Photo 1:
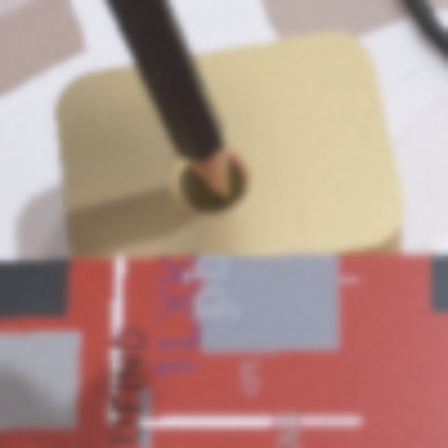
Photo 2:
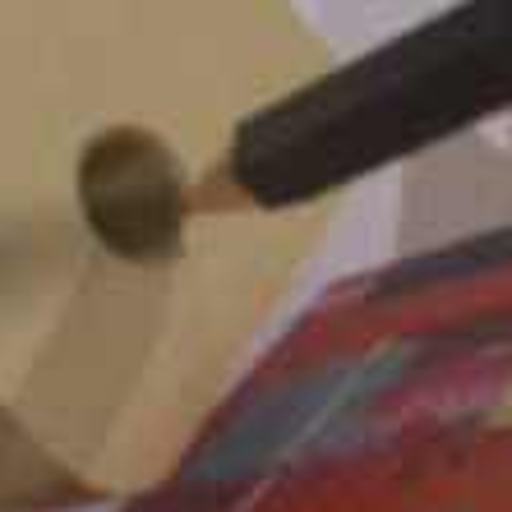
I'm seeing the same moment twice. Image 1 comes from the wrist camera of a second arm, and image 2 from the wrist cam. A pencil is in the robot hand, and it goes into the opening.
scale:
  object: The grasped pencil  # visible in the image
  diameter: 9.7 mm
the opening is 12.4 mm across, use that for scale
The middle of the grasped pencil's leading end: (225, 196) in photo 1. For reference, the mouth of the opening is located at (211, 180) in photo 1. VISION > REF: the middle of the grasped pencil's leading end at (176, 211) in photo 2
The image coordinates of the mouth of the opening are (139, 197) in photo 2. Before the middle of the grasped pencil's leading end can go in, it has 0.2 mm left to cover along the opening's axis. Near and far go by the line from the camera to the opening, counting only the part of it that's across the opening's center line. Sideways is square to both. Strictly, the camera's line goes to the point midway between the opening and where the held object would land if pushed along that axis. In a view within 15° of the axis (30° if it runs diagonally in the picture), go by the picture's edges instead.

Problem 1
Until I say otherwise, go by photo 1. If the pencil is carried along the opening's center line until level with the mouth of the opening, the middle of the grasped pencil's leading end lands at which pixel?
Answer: (225, 196)
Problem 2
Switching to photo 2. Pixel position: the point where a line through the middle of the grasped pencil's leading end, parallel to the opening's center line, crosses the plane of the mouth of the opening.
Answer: (175, 212)
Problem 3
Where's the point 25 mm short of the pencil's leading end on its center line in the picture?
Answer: (315, 141)
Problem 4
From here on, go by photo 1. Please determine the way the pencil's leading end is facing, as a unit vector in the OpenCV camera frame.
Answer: [0.19, 0.44, 0.88]
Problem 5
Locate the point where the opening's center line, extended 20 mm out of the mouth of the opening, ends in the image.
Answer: (200, 127)
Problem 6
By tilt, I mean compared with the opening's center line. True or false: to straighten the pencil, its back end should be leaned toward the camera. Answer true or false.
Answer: true
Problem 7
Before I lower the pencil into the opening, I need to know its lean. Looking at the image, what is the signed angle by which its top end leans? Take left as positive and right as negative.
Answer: 8°
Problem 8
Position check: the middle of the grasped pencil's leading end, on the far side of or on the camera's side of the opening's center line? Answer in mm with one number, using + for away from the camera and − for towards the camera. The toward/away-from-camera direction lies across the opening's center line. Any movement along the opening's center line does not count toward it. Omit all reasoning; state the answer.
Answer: -4
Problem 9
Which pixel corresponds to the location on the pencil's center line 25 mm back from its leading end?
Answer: (190, 117)
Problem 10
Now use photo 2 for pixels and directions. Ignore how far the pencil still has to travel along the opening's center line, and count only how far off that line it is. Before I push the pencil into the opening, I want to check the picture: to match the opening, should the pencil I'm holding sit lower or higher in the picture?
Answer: higher
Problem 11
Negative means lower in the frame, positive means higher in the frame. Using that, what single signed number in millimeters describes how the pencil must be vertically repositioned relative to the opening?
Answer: +3 mm
